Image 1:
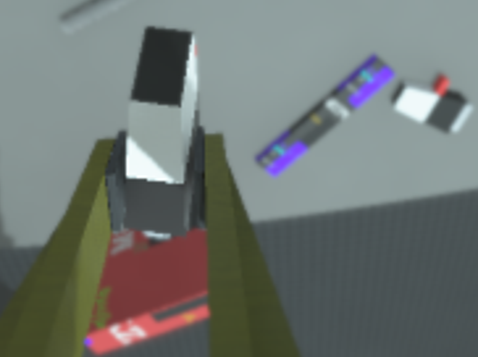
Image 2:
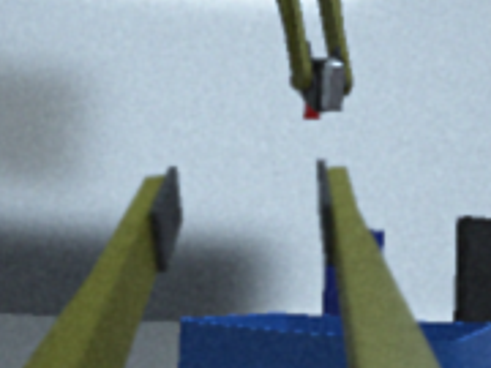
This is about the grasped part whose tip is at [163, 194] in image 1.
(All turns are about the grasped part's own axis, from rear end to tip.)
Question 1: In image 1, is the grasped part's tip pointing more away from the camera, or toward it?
Away
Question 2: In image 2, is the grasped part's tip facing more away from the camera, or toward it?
Toward
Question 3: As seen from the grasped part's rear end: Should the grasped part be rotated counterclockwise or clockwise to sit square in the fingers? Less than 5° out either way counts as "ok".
Counterclockwise
